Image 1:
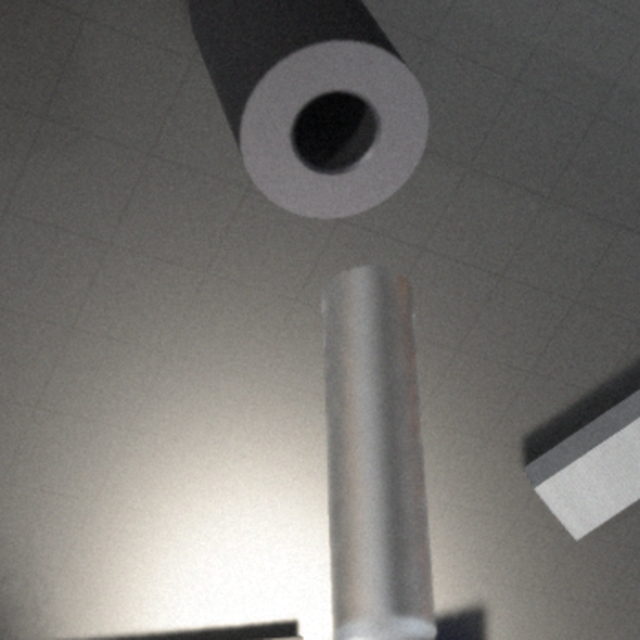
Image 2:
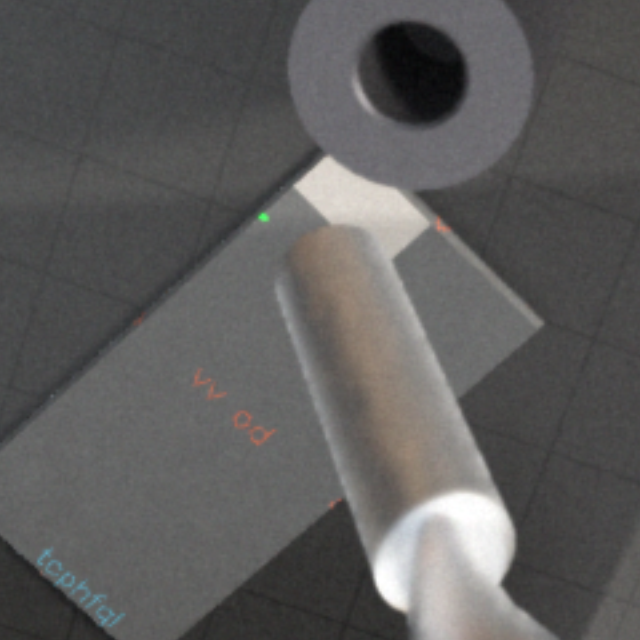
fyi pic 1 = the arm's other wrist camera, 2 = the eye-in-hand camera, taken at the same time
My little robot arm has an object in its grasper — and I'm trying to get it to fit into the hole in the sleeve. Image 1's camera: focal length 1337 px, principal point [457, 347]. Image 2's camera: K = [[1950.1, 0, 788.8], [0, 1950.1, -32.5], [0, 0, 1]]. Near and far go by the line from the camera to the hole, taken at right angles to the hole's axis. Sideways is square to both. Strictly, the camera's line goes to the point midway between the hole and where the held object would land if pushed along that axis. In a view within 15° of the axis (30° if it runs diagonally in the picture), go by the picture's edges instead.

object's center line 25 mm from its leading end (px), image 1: [381, 575]
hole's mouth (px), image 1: [336, 133]

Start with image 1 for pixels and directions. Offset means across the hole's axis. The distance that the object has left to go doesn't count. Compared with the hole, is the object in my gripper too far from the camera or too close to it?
It's too close to the camera.

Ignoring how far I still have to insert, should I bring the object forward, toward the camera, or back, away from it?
I should bring it back.
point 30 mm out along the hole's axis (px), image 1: [421, 291]
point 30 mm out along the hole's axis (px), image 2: [311, 221]
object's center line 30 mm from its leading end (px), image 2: [449, 563]
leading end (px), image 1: [367, 286]

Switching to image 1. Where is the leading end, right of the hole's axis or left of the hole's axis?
left

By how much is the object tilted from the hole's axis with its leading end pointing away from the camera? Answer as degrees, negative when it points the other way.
-18

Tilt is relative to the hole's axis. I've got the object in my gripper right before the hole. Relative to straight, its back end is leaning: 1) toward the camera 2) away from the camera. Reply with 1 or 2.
2
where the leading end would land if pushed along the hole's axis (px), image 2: [419, 123]
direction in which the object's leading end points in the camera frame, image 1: [-0.08, -0.84, 0.53]

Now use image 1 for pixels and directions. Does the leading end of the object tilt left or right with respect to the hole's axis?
right

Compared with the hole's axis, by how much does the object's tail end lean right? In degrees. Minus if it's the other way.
-19
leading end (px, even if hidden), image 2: [330, 269]
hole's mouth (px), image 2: [410, 74]
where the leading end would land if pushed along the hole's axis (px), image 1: [296, 137]
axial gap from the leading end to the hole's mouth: 28 mm

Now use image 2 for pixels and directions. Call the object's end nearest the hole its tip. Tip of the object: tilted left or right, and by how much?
Left by 24°
